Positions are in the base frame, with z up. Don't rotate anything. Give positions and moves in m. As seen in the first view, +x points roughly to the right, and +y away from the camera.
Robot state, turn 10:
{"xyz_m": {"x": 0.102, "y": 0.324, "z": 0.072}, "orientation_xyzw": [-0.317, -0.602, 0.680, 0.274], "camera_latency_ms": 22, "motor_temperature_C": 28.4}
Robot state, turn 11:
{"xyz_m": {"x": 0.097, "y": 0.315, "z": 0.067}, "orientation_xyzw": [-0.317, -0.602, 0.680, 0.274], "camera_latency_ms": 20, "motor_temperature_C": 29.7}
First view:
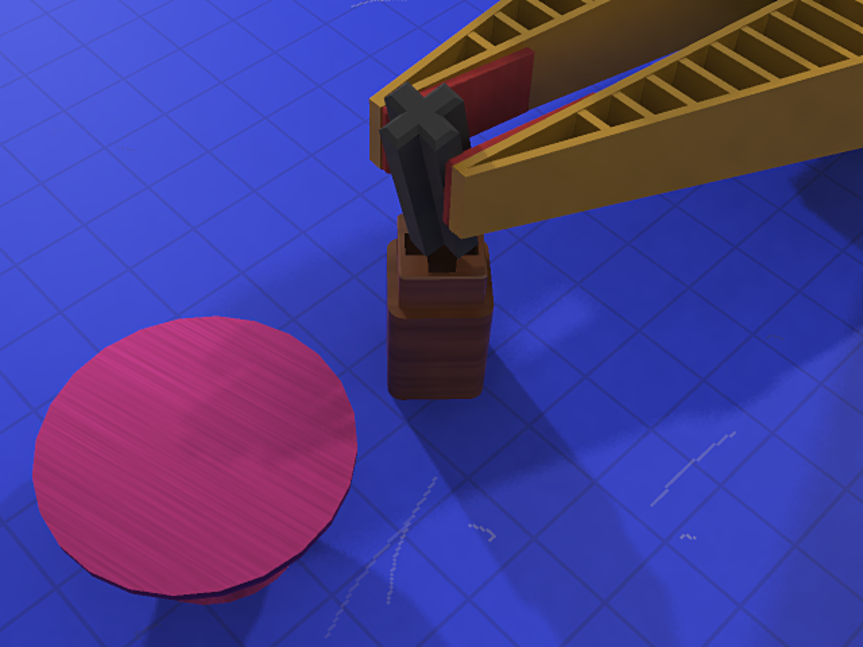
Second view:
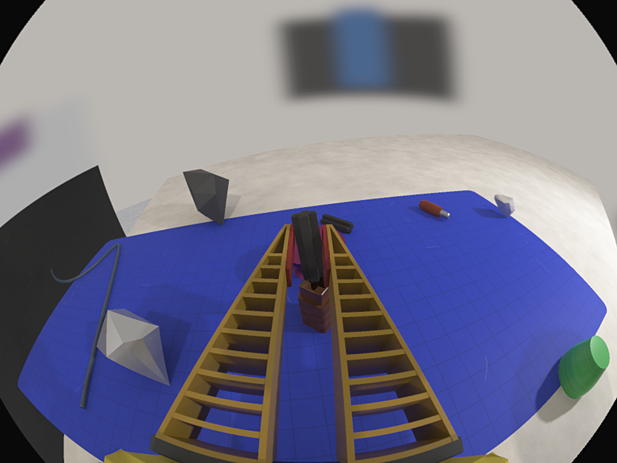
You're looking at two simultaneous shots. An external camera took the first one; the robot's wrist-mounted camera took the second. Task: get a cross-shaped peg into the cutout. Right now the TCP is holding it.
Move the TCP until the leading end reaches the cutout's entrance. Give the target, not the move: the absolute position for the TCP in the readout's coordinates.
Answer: {"x": 0.096, "y": 0.315, "z": 0.063}
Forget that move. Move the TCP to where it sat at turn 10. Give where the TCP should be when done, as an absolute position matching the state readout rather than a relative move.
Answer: {"x": 0.102, "y": 0.324, "z": 0.072}
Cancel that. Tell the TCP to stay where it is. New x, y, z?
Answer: {"x": 0.097, "y": 0.315, "z": 0.067}
